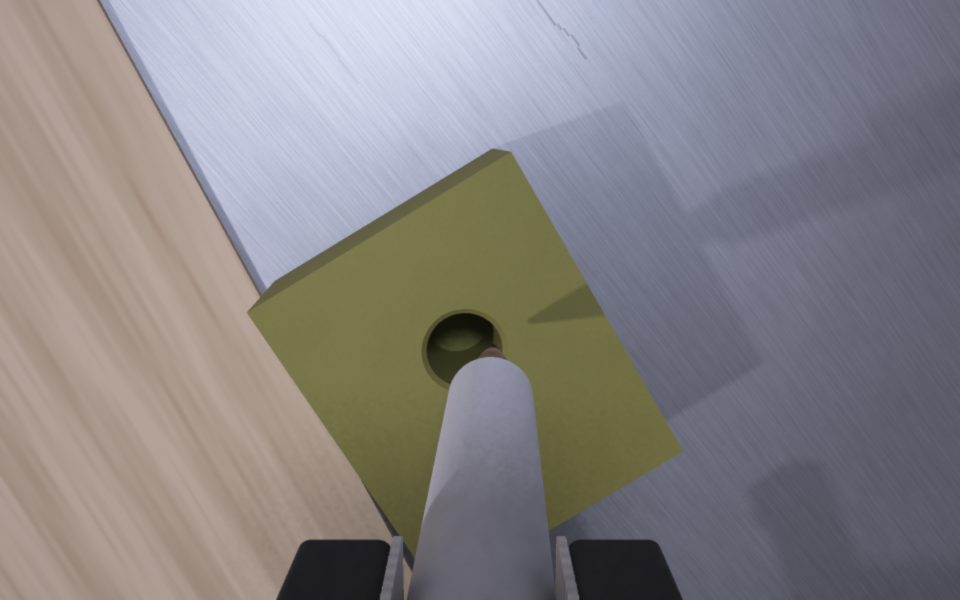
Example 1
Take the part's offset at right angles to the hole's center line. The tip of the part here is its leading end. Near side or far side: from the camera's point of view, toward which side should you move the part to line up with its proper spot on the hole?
Far side
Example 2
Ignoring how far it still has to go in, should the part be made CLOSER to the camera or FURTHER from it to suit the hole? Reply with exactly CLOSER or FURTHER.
FURTHER
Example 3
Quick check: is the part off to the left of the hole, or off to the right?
It's off to the right.
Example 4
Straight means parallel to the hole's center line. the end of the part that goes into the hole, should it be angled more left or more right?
left
